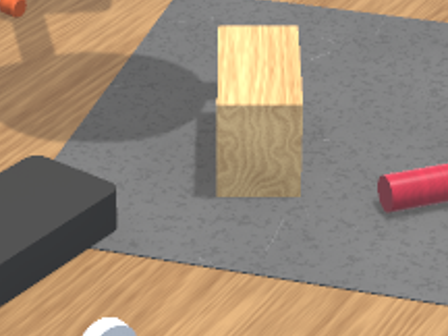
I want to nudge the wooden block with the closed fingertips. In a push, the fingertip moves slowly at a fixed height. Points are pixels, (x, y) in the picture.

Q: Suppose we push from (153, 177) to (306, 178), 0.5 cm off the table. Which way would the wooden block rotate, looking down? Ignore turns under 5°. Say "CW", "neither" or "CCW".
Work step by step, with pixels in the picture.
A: In the picture, it goes mostly right.
The center of mass is at (258, 109). Projected to the push's height, it's at (257, 143).
The push's line passes below the center of mass.
Pushing right, below the center of mass, turns it counterclockwise.
Answer: CCW
